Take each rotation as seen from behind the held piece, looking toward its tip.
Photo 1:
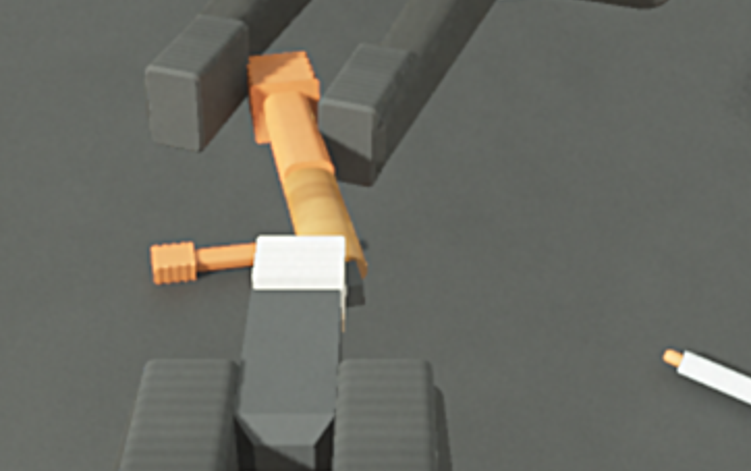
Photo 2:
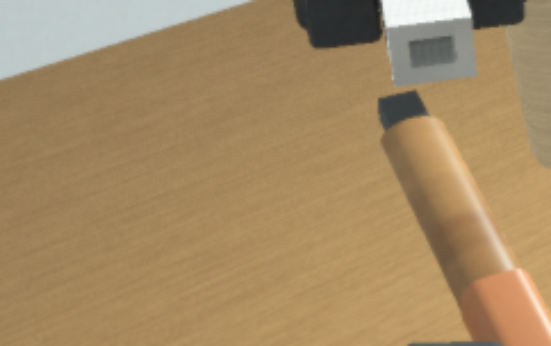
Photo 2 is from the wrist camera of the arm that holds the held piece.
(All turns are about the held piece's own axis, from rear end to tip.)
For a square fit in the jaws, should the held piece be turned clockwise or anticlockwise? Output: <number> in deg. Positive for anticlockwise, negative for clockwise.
7.8

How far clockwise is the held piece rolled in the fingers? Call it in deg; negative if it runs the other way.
7.8

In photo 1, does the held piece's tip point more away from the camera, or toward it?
Toward
